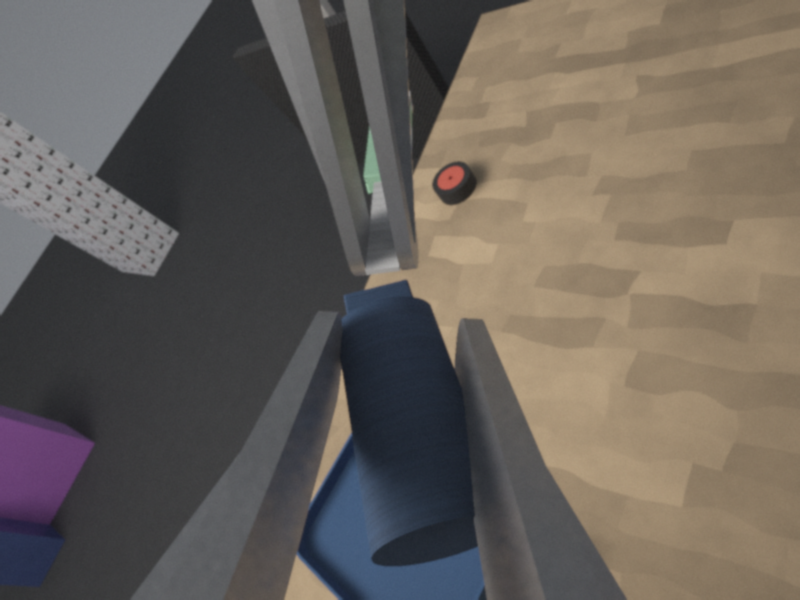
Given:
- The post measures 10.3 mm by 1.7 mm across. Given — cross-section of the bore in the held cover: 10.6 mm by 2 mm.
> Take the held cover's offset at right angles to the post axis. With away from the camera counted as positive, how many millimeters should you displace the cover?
1 mm

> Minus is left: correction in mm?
1 mm

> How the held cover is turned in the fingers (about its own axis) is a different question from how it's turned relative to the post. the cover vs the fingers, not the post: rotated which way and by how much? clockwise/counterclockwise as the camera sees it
counterclockwise, 11°

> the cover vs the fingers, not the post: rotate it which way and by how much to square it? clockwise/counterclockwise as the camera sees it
clockwise, 11°

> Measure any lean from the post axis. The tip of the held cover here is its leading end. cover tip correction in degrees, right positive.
12

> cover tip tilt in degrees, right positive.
-12

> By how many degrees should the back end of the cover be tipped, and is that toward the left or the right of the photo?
12°, toward the left.

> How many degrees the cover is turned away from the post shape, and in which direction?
2° clockwise

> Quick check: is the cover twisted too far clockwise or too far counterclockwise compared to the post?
clockwise

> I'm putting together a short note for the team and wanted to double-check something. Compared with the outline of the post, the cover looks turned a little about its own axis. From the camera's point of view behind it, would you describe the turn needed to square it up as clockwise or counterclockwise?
Counterclockwise

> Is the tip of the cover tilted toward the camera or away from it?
away
